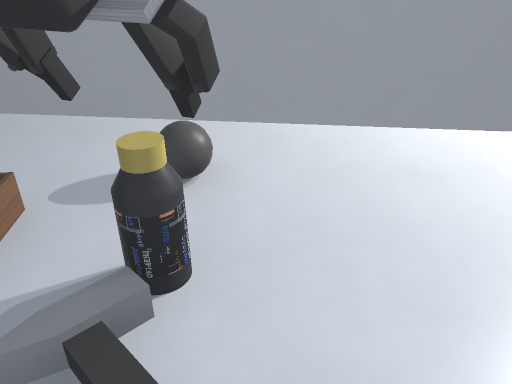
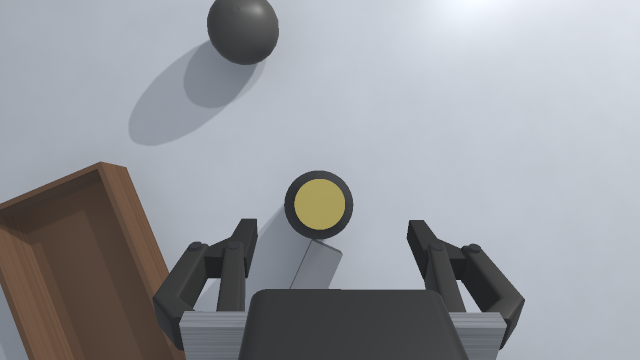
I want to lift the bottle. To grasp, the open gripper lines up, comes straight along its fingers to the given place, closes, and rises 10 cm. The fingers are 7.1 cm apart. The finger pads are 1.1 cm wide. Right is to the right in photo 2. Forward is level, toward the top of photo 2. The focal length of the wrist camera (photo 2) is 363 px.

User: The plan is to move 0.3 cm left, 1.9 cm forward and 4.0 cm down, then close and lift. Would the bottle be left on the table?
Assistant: No.

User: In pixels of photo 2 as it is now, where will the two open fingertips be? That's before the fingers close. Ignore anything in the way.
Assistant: (262, 191) and (383, 193)

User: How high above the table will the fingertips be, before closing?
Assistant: 9.0 cm

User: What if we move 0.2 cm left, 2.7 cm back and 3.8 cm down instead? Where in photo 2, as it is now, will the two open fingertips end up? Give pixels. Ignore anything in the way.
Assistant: (262, 271) and (387, 272)

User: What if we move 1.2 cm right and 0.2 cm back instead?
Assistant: (281, 232) and (431, 233)

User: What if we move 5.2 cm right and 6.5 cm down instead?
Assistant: (352, 222) and (460, 223)

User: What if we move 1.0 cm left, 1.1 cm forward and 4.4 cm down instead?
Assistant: (251, 205) and (371, 206)
